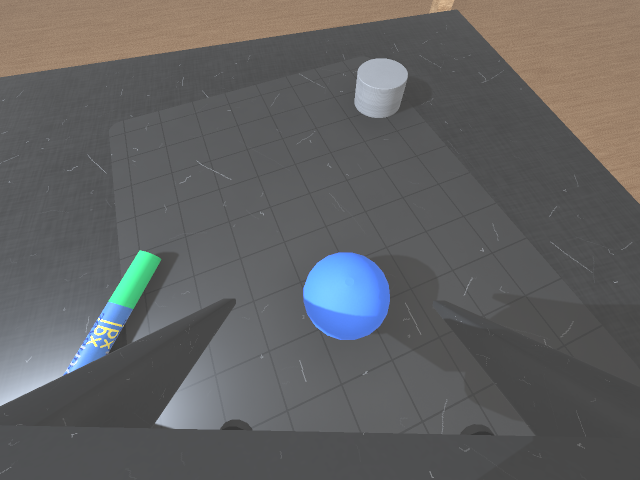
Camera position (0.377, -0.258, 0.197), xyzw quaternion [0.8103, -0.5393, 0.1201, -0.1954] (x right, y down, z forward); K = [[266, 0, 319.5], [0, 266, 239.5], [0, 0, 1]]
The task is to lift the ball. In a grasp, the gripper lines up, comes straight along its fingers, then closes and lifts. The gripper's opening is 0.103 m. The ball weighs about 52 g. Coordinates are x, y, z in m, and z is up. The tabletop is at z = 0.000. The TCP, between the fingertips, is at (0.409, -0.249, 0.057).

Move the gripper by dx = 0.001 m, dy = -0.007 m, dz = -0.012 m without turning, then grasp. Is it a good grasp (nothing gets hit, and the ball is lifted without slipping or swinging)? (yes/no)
no
